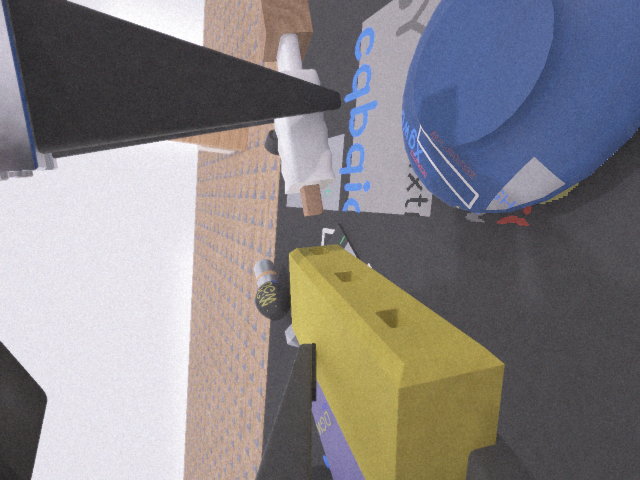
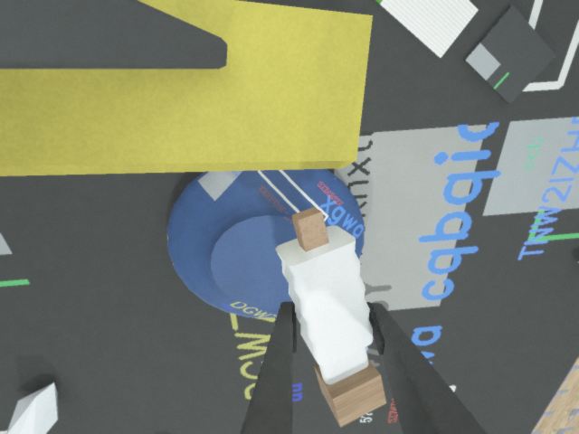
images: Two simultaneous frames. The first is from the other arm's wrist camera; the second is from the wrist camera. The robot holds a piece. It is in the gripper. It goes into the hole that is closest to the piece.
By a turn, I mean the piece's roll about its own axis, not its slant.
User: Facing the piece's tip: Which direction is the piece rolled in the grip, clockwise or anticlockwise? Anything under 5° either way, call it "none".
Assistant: anticlockwise
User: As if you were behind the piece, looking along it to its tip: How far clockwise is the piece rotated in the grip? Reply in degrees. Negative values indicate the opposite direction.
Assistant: 19
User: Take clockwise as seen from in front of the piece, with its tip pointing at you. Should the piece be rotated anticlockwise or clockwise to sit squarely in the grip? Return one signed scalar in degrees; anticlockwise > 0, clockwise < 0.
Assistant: -19
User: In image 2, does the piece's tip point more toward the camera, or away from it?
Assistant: toward
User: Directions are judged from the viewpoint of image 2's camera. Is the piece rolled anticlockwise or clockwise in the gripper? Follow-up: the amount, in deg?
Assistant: 19° anticlockwise
